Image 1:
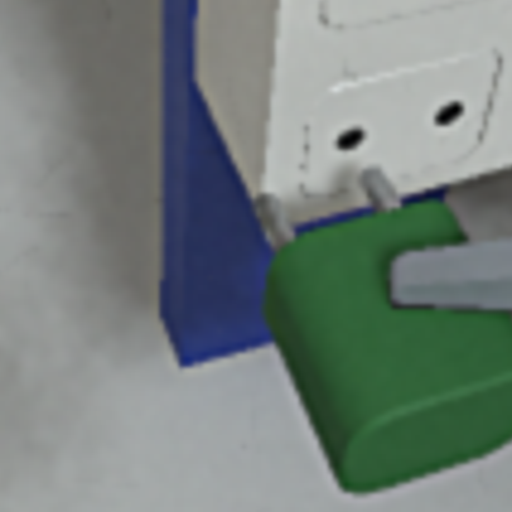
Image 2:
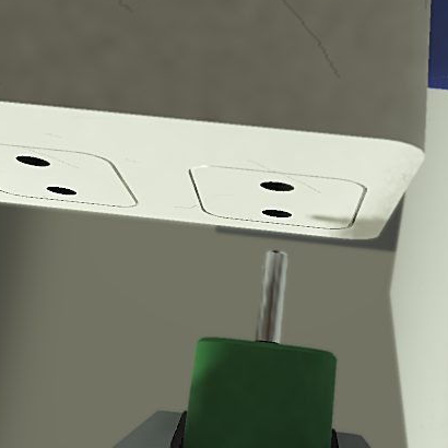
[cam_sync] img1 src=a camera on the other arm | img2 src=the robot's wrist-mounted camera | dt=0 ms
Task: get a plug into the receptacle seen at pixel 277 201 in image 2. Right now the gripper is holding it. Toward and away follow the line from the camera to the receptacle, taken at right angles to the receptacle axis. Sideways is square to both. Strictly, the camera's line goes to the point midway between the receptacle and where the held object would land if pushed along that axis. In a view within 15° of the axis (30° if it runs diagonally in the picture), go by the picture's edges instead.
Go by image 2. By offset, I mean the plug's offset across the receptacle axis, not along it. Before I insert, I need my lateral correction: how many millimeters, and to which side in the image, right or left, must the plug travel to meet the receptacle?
0.9 mm, left
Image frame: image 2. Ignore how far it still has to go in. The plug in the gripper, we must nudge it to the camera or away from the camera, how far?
To the camera, 18.5 mm.
